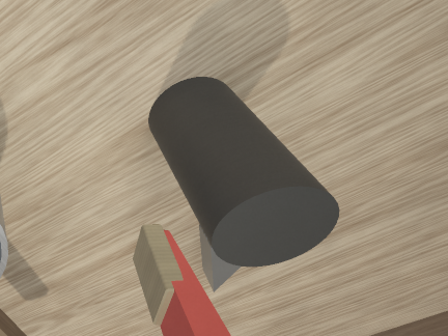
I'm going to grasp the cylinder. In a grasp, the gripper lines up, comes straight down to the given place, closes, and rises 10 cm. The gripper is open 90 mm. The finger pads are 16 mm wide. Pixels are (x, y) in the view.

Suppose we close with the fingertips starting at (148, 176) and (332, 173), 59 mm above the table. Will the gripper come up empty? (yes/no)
no
